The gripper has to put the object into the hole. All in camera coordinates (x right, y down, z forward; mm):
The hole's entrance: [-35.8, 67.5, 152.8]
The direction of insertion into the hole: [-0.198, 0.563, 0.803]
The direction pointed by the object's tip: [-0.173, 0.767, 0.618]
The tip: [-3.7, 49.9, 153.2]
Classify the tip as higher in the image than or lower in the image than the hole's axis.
Higher

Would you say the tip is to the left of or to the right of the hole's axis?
Right

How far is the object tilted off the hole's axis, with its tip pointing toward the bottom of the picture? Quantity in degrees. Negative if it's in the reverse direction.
+16
